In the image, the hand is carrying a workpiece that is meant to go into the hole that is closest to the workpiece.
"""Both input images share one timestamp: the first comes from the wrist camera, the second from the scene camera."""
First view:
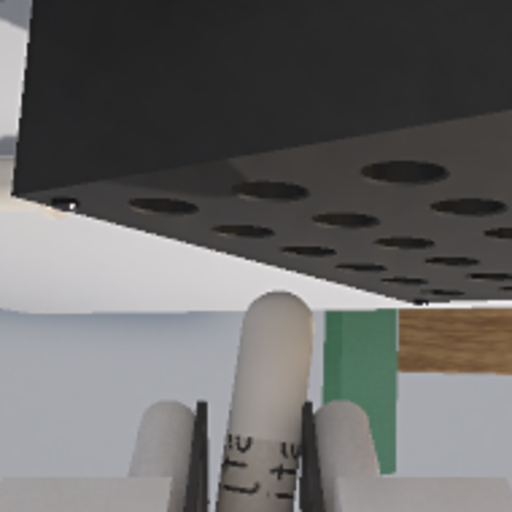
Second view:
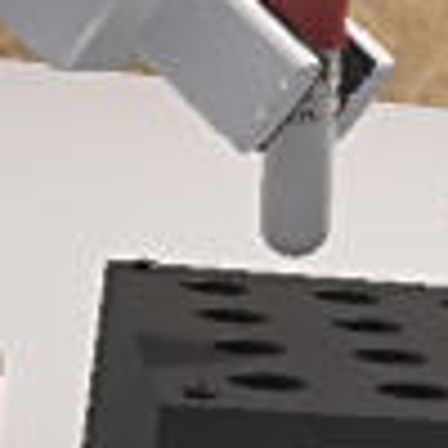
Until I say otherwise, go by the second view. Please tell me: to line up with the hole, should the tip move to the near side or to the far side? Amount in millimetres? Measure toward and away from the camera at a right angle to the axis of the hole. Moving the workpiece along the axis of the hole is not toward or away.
Near side, 0.3 mm

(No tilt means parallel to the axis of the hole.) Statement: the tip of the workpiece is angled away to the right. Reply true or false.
true

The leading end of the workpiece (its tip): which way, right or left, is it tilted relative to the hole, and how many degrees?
Right, 5°

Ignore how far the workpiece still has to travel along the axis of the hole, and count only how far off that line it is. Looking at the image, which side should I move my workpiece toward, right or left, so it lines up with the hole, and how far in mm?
Left, 4.6 mm

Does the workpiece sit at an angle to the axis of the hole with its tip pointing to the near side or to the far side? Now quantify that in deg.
Far side, 3°

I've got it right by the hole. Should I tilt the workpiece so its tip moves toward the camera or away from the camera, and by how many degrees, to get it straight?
Tip toward the camera, 3°
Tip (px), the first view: [283, 292]
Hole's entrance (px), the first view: [269, 192]
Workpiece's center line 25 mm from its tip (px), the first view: [257, 482]
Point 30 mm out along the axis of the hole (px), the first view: [259, 420]
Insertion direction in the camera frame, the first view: [0.05, -0.98, 0.20]
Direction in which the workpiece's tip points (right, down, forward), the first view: [0.14, -0.96, 0.25]
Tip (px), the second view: [294, 257]
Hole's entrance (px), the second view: [247, 346]
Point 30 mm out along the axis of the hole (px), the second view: [276, 130]
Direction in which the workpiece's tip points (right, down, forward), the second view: [-0.07, 0.99, 0.13]
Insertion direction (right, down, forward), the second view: [-0.14, 0.99, 0.05]
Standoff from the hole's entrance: 12.9 mm
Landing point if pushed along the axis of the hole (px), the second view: [281, 349]
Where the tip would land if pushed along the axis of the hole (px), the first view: [286, 200]

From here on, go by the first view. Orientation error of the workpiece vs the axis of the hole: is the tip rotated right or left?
Right

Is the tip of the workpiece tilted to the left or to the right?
The tip is tilted to the right.
